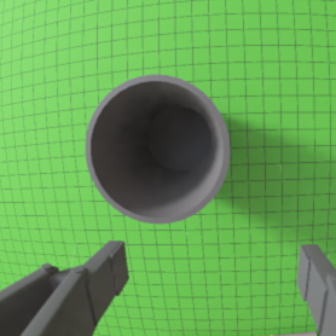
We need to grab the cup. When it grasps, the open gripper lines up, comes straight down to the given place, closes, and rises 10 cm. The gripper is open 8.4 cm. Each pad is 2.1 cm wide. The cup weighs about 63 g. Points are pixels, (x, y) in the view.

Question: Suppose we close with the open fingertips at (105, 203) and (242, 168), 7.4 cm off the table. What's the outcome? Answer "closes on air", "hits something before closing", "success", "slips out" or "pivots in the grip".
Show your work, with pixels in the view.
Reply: Way in: clear.
The fingers overlap it by 0.8 cm from their tips.
Width at the pads: 7.6 cm
Once gripped, the pads press on it about 20° from head-on.
Weight: about 63 g
Center of mass: (170, 143), 2.4 cm horizontally from the middle of where it's gripped
The pads can hold that.
Answer: success
